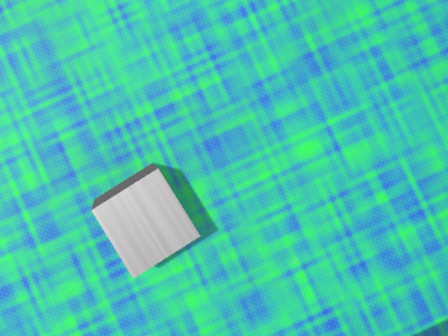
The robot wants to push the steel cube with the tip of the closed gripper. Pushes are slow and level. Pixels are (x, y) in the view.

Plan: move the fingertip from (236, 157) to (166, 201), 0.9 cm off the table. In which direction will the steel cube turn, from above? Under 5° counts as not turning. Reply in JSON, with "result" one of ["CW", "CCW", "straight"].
{"result": "straight"}
